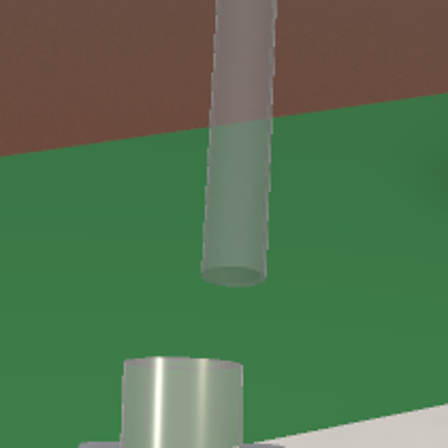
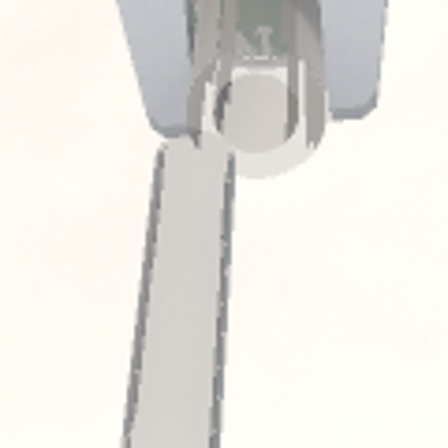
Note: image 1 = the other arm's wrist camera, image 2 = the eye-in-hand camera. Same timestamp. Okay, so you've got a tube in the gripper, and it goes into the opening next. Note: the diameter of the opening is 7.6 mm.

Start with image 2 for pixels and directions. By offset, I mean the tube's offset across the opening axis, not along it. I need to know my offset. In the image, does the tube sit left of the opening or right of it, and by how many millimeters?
Left of it, 5.0 mm
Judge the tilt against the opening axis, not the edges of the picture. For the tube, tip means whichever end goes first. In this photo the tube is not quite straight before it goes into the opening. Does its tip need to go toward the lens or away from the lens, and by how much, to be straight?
Away from the lens, 9°
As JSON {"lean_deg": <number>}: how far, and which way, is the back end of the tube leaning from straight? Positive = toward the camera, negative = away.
{"lean_deg": -9}
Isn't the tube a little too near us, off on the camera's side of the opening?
No
